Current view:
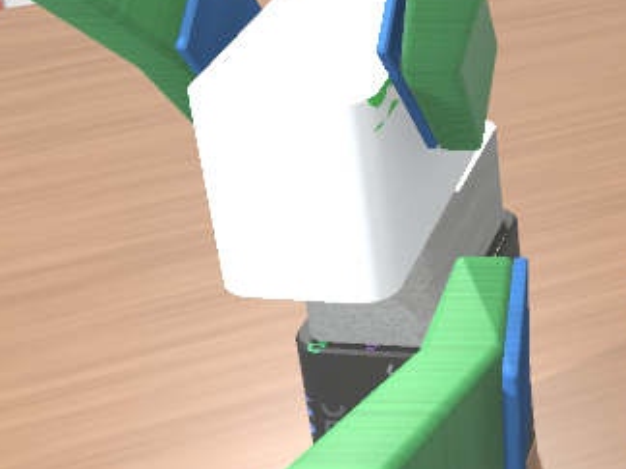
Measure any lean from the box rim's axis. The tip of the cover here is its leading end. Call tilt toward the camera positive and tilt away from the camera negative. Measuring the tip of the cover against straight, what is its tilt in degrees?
-1.6°
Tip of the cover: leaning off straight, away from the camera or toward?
Away
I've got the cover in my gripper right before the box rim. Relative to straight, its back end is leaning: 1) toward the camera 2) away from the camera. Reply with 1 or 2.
1
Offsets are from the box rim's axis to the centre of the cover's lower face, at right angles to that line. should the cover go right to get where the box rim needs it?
yes
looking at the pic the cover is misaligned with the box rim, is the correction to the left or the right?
to the right
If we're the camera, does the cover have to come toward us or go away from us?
away from us
